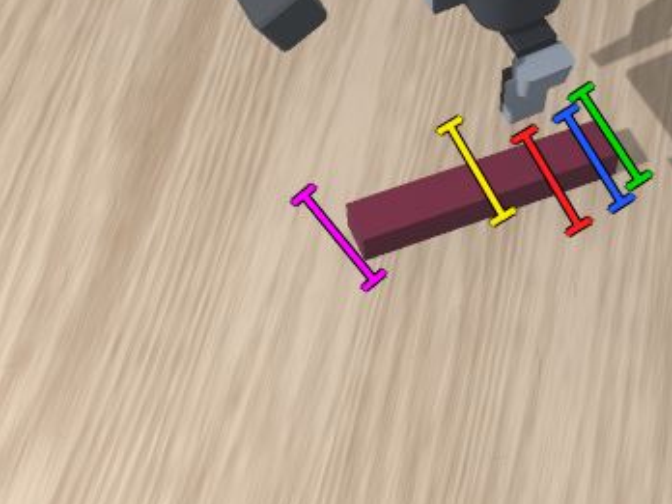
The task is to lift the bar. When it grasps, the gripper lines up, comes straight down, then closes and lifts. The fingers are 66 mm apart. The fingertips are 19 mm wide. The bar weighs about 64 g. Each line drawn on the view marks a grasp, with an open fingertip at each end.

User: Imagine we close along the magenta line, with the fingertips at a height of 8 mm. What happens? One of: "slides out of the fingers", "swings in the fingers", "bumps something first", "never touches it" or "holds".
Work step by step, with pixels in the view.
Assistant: Open fingertips: [303, 194] and [373, 280]
Way in: clear.
The fingers overlap it by 12 mm from their tips.
They meet a corner or a slope.
That's too steep for friction to hold.
Answer: slides out of the fingers
